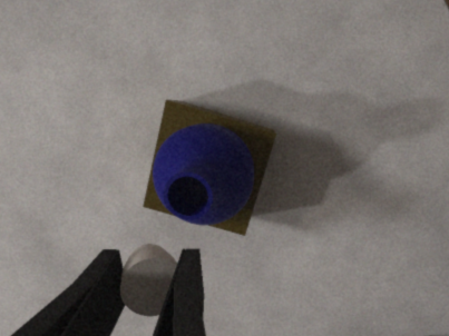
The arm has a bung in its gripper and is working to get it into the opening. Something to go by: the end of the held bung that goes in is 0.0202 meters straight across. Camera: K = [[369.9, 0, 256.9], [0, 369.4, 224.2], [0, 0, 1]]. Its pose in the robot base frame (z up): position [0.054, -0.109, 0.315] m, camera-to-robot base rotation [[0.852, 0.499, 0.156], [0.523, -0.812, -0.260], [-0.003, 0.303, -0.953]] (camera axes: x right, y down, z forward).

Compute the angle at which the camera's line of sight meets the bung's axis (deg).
20.9°
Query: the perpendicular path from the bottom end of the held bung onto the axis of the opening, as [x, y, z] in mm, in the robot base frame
[-1.9, 16.7, 0.0]
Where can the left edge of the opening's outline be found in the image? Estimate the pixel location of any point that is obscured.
(167, 196)
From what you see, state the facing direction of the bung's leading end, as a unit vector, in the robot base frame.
[-0.27, -0.20, -0.94]
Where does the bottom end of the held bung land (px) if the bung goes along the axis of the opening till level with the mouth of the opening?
(176, 224)
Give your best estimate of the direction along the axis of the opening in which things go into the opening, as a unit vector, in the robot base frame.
[0.00, 0.00, -1.00]
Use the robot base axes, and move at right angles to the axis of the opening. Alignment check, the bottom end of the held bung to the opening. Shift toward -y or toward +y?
+y
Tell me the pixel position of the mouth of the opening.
(187, 196)
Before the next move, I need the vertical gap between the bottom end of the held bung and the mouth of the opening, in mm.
51 mm
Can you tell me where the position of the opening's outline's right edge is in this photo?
(208, 196)
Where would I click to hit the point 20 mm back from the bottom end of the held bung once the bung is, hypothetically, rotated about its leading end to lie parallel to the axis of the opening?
(132, 285)
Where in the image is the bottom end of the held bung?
(149, 262)
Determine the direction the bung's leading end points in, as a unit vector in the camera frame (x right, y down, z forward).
[-0.33, -0.26, 0.91]
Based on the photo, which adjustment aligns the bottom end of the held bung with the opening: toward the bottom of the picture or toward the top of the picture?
up
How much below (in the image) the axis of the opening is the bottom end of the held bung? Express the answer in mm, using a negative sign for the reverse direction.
+15
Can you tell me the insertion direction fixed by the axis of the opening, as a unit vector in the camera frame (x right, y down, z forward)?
[0.00, -0.30, 0.95]
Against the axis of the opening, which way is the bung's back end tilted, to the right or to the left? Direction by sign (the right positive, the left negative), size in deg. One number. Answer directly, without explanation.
+19.5
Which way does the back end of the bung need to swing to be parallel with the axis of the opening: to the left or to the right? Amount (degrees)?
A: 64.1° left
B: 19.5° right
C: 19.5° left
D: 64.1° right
C
